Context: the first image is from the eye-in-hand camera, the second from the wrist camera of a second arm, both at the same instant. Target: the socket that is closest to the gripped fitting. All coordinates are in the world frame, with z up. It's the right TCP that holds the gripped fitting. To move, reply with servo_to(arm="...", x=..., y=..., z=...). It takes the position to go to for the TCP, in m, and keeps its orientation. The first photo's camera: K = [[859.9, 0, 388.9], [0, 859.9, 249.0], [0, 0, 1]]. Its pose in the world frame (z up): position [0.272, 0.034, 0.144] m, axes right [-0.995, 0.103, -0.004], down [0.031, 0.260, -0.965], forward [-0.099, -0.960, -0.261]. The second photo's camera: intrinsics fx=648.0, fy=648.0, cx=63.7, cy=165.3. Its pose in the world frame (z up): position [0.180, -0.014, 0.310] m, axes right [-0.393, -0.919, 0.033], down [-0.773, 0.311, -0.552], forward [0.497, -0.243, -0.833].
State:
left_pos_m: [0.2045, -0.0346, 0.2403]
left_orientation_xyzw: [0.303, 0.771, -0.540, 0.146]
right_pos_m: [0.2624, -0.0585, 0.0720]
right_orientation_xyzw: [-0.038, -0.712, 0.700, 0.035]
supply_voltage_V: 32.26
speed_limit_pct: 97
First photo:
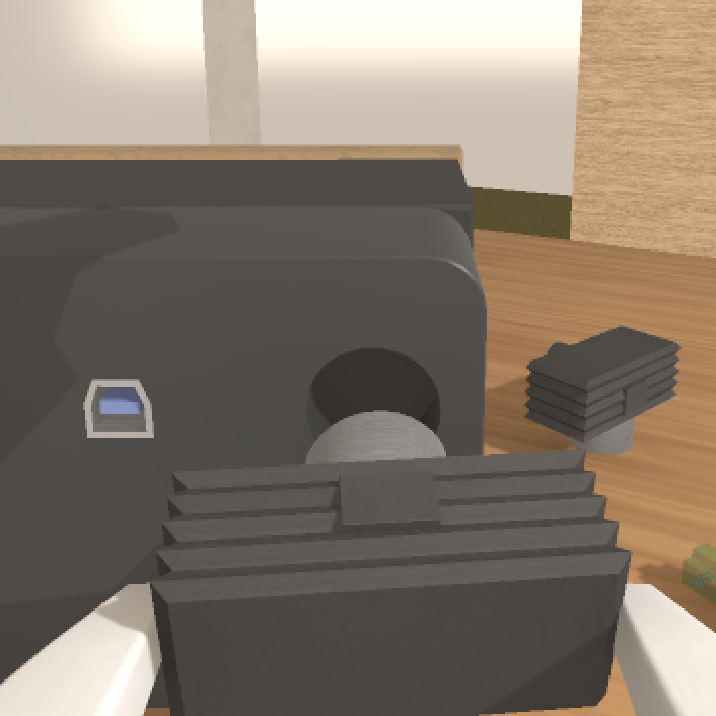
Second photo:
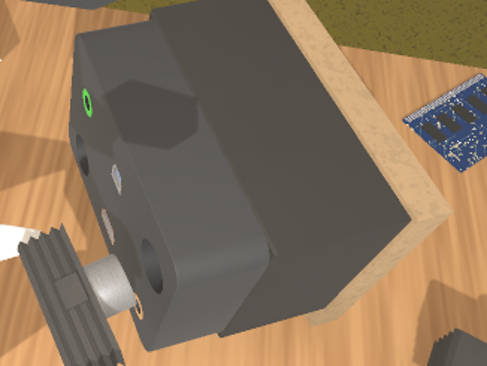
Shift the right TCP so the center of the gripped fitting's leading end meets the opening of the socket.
servo_to(arm="right", x=0.2618, y=-0.0691, z=0.0760)
